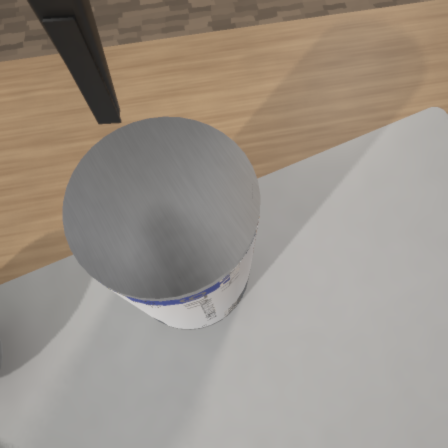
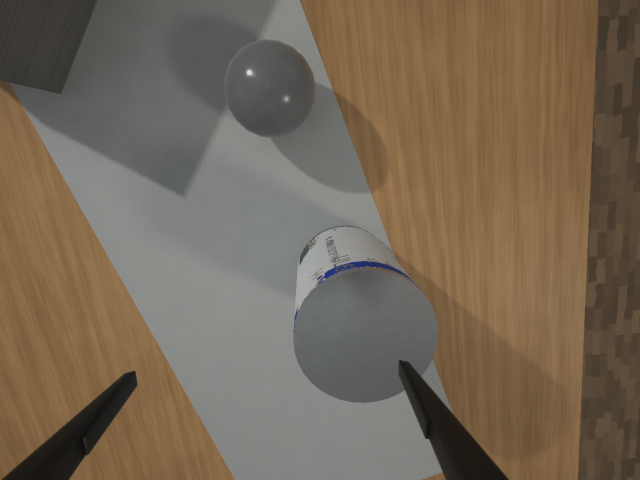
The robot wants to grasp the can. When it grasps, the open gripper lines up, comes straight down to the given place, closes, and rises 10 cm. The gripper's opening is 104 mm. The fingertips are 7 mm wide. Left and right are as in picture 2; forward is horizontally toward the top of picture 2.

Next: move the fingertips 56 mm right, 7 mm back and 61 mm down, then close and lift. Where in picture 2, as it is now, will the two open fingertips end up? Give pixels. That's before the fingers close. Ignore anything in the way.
[286, 321] and [468, 315]

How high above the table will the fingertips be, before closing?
87 mm

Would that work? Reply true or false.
true

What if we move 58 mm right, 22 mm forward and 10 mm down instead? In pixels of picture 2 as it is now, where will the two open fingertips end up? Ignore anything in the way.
[284, 312] and [531, 303]

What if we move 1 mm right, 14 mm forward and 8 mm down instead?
[143, 334] and [396, 325]

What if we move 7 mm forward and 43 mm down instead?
[172, 313] and [378, 306]

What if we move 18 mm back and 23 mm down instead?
[162, 383] and [384, 374]
